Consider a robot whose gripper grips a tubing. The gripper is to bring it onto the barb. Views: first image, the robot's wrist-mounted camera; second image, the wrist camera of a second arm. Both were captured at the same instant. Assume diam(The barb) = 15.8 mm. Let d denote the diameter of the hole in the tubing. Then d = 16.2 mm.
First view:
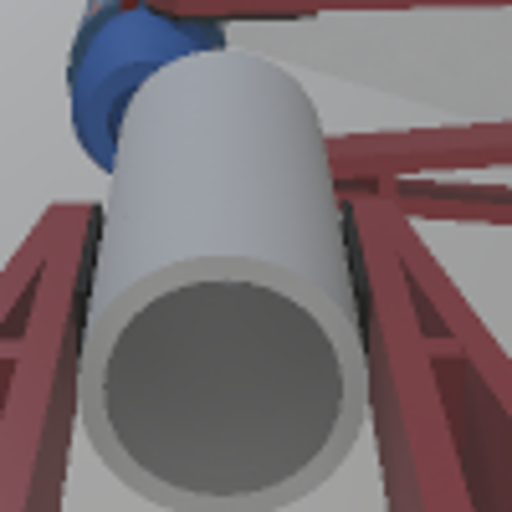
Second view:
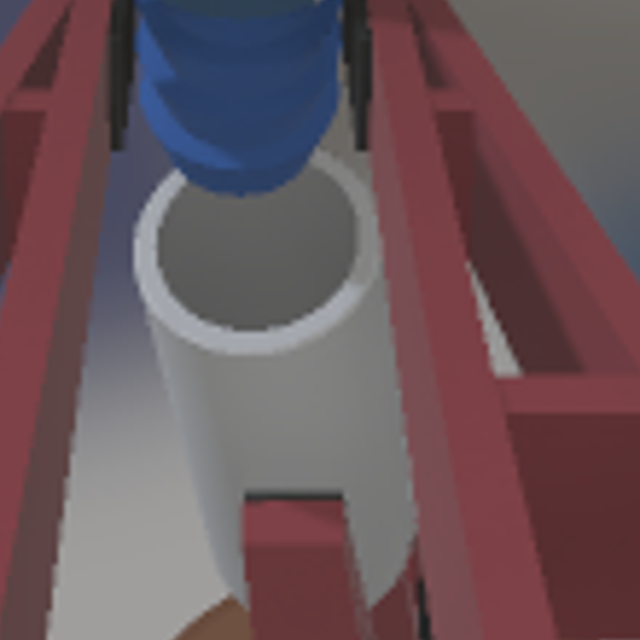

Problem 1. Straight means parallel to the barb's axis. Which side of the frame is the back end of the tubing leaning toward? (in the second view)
Right

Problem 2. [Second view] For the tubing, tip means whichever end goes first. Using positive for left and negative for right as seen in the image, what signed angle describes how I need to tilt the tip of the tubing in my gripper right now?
-6.5°

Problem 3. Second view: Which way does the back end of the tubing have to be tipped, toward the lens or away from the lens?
Toward the lens

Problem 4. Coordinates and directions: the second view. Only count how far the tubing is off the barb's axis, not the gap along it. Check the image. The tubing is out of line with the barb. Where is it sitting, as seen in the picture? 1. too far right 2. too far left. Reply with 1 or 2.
1

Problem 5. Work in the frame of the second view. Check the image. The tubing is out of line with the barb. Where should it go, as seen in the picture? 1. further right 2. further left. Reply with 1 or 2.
2

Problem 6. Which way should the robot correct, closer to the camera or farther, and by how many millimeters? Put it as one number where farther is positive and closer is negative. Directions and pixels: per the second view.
+7.3 mm

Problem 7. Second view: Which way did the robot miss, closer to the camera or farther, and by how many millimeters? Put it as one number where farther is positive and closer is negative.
-7.3 mm
